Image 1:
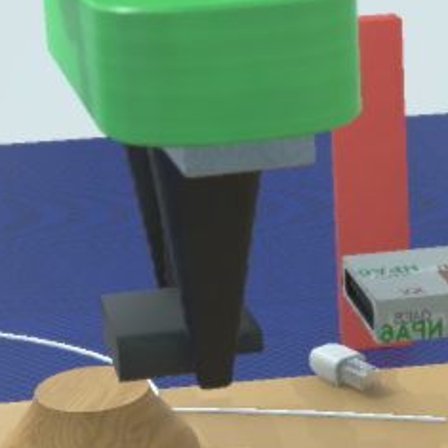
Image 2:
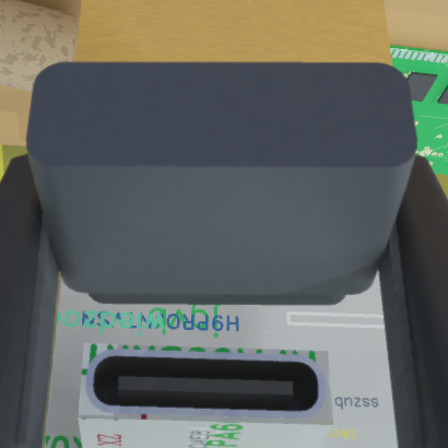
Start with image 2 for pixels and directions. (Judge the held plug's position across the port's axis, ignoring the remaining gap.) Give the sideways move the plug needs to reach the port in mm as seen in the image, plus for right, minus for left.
+1 mm

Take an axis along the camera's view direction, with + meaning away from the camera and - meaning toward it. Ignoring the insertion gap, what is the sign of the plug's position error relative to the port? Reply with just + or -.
+

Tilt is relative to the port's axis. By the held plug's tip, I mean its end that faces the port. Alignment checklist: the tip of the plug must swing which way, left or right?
left

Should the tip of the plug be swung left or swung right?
It should be swung left.

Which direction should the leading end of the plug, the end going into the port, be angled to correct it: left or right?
left
